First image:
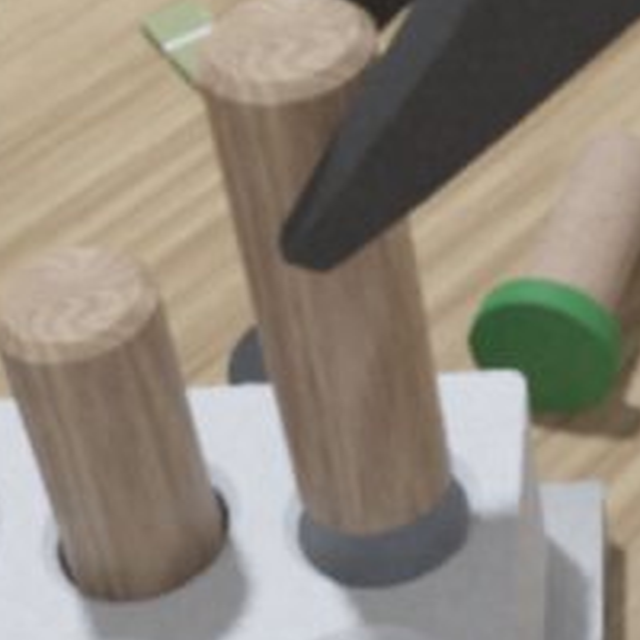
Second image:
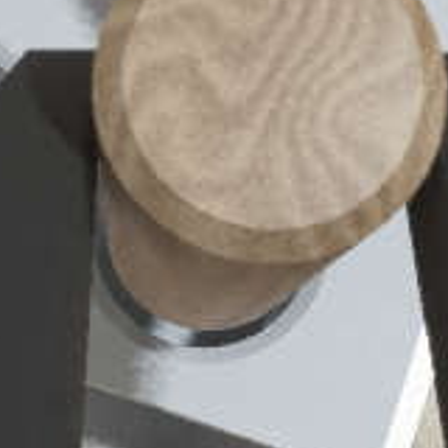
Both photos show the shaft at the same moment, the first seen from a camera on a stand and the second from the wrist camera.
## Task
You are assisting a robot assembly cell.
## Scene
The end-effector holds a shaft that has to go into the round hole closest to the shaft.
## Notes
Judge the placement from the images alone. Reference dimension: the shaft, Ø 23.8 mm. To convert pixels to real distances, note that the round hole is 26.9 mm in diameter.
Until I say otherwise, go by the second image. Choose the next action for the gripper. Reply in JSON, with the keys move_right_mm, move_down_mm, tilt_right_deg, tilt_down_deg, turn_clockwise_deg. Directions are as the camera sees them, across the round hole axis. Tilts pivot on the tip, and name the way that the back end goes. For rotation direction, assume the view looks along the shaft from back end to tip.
{"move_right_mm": -0.1, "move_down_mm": 0.0, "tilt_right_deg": 0, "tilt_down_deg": 0, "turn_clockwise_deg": 0}
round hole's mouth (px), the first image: [382, 511]
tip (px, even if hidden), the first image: [376, 482]
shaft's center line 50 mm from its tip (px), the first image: [324, 235]
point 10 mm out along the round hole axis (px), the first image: [372, 466]
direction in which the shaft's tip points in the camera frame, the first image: [0.07, 0.79, 0.60]
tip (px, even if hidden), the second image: [207, 230]
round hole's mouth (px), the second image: [204, 236]
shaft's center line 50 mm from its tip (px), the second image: [236, 163]
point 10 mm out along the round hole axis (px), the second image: [208, 226]
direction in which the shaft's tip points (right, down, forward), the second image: [-0.06, 0.19, 0.98]
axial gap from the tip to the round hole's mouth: 6.4 mm
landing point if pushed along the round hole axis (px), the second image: [205, 236]
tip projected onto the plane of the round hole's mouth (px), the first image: [382, 510]
